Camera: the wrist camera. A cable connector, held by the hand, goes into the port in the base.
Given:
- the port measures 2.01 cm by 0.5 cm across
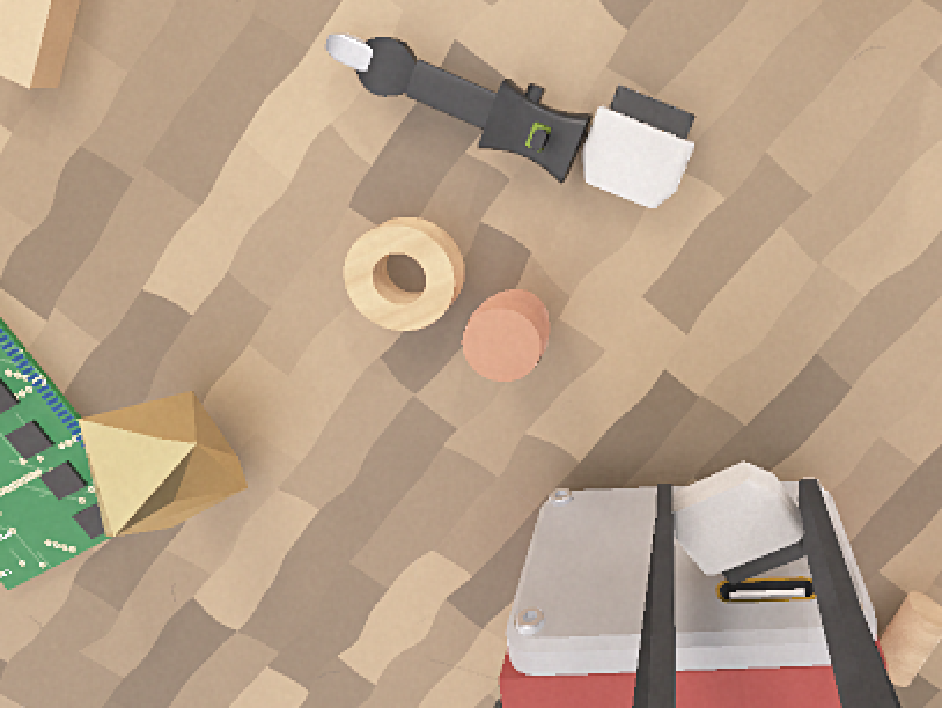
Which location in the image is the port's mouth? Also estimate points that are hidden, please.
[767, 589]
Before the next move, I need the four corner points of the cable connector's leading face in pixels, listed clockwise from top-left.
[728, 569], [807, 538], [810, 555], [728, 587]
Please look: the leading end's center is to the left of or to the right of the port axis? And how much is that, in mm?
0.3 mm right
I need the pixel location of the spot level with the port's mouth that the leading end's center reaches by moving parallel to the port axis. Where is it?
[768, 581]
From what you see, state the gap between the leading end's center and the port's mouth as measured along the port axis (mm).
4.8
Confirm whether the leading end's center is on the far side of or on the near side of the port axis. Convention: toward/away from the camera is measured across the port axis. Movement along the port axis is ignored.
far side
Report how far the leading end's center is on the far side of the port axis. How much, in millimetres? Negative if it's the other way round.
+2.3
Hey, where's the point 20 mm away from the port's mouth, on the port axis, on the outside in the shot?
[765, 507]
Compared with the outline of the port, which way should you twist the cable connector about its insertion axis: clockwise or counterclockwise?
Twist it counterclockwise.
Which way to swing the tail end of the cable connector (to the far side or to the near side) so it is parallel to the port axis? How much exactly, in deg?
11° to the far side
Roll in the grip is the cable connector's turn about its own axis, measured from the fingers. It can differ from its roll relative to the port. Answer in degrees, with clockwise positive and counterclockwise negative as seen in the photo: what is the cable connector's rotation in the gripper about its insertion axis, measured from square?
+4°
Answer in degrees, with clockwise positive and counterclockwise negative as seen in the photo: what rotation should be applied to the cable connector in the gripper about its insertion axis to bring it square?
-4°
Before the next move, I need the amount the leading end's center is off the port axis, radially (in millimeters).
2.3
